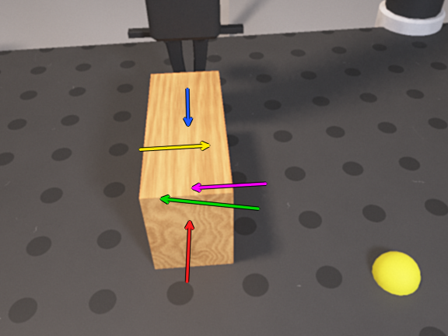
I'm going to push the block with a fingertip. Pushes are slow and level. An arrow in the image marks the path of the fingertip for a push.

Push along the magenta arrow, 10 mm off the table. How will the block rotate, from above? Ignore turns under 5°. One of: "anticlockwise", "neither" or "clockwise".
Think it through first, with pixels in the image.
The push goes from [265, 183] to [193, 187].
In the image, it goes mostly left.
The center of mass is at [189, 162]. Projected to the push's height, it's at [191, 187].
The push's line passes through the center of mass.
Pushing left, through the center of mass, slides it with almost no turn.
Answer: neither
